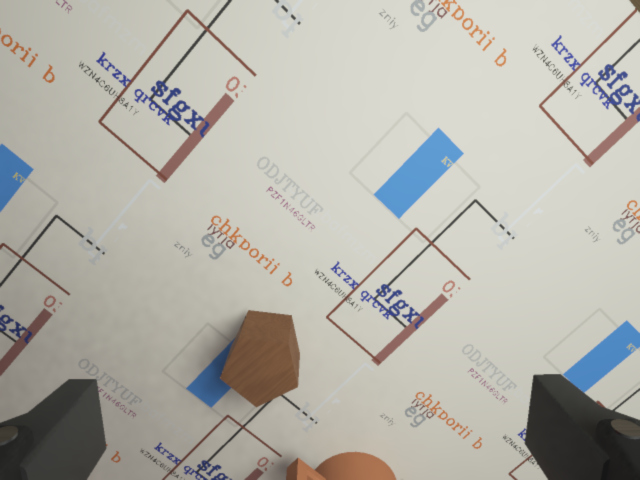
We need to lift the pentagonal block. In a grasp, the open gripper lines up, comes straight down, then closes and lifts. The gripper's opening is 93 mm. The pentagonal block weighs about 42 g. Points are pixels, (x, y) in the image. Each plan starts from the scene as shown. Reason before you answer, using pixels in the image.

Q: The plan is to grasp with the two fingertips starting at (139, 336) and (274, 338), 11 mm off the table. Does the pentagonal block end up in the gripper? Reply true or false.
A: Way in: a finger hits the pentagonal block at (271, 348).
Answer: false

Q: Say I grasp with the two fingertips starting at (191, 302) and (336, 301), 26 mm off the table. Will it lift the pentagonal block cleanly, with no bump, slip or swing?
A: Way in: clear.
Between the pads: nothing. They close 8 mm to the side of it.
Answer: No

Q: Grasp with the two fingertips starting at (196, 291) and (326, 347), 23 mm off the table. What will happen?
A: Way in: clear.
The fingers overlap it by 20 mm from their tips.
They meet a corner or a slope.
That's too steep for friction to hold.
Answer: It slips out as the fingers close.
